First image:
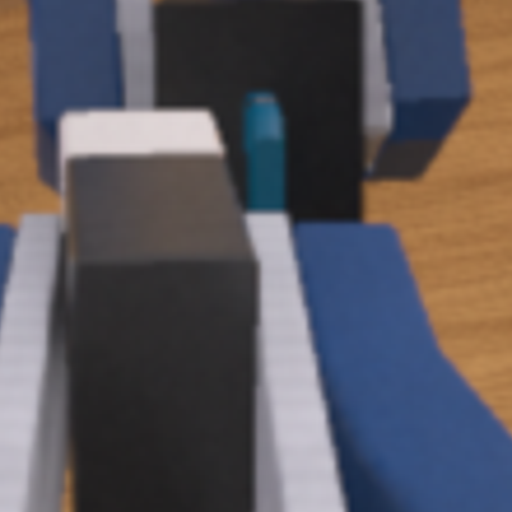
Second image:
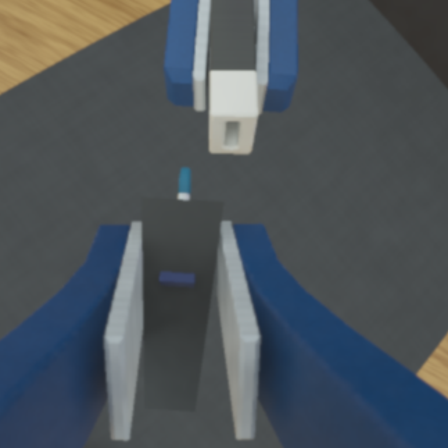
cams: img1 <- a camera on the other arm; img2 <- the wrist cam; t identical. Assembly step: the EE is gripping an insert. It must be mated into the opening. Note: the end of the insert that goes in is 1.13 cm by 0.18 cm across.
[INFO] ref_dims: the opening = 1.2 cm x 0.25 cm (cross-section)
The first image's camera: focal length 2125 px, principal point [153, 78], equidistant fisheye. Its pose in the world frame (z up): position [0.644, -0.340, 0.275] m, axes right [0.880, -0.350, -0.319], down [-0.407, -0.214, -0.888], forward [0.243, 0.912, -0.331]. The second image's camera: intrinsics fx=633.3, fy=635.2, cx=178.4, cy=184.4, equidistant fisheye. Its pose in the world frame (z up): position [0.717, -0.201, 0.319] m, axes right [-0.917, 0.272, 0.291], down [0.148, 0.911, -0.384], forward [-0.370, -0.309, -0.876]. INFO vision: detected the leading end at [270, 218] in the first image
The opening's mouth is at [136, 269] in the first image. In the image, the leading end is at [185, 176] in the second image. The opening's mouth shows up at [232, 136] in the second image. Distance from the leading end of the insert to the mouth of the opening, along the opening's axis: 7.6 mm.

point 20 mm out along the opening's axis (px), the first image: [119, 165]
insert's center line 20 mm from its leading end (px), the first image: [248, 133]
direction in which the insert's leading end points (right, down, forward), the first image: [0.02, 0.22, -0.98]
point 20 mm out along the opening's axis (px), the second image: [232, 249]
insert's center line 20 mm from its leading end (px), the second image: [178, 294]
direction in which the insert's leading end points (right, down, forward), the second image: [0.06, -0.95, 0.30]
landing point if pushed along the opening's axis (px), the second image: [186, 135]
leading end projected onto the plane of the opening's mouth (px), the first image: [286, 261]
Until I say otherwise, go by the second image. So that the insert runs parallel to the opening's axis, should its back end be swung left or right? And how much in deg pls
2° right
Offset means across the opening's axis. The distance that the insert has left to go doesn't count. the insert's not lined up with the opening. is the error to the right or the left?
to the left
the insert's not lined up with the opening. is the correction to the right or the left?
to the right
